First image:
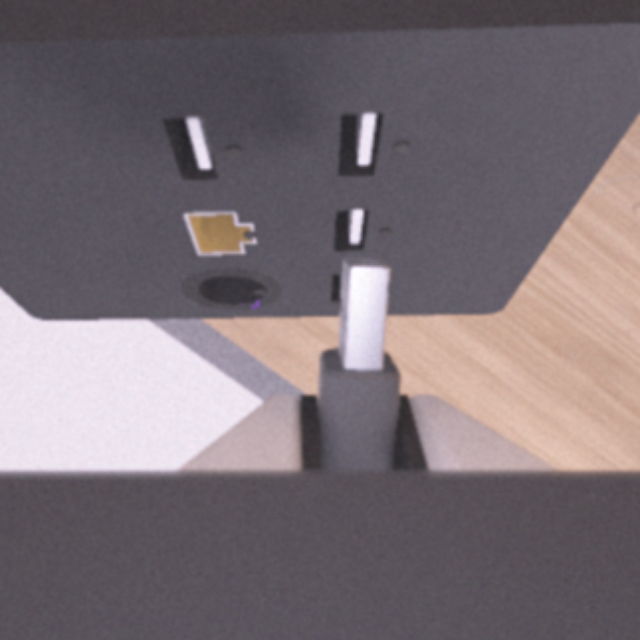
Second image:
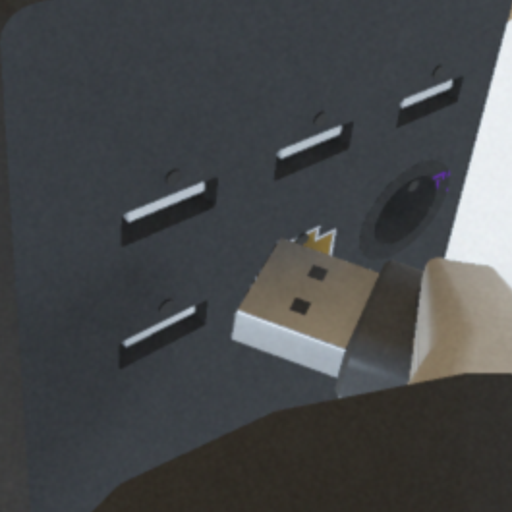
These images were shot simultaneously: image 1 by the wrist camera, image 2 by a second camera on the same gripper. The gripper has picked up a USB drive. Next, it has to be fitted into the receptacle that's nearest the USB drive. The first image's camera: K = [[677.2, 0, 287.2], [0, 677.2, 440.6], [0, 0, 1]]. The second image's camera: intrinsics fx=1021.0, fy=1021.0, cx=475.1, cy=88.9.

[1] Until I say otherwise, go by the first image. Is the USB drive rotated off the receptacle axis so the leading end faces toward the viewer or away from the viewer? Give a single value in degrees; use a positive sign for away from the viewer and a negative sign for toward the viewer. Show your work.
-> If it were straight, the USB drive would be seen about 64° from end-on
It's seen about 94° from end-on
Its rear end leans 94 - 64 = 30° away from the viewer, so its leading end points toward the viewer
=> -30
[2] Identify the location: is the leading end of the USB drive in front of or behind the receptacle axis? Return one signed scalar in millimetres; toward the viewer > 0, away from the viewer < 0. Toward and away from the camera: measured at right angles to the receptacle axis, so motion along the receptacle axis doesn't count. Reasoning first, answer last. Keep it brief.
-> The first image: leading end at (365, 261), receptacle at (359, 147)
The second image: leading end at (255, 285), receptacle at (170, 211)
Let g be the gap along the axis, d the offset away from the first image's camera, and s the offset to the right in the first image
s ≈ 0.4 mm
In the first image it looks 12.7 mm out along the axis: 0.82 g + 0.57 d = 12.7
In the second image it looks 0.9 mm across the axis (right is positive): 0.89 d + 0.45 s = 0.9
Solving: g = 14.9 mm, d = 0.8 mm
=> -0.8
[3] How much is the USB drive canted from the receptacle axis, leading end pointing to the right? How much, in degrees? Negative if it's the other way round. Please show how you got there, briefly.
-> Leading end at (365, 261)
20 mm back along its center line: (354, 420)
If it were straight, that would be at (369, 424)
The difference has a component of 14.9 px to the left
At about 8.25 px/mm, that's 14.9 / 8.25 = 1.8 mm
Its rear end leans asin(1.8 / 20) = 5° that way, so its leading end points to the right
=> 5
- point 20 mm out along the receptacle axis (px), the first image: (362, 299)
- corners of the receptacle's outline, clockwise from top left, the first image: (341, 113), (383, 112), (374, 176), (337, 176)
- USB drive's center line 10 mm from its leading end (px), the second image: (343, 317)
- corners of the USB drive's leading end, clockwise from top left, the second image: (279, 235), (273, 264), (229, 339), (235, 309)
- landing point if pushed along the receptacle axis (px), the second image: (176, 205)
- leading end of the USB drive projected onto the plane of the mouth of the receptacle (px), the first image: (362, 150)
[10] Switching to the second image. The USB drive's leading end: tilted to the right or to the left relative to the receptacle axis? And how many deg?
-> 24 degrees left
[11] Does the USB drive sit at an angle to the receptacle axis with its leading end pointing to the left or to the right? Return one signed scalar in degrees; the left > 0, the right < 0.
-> 24
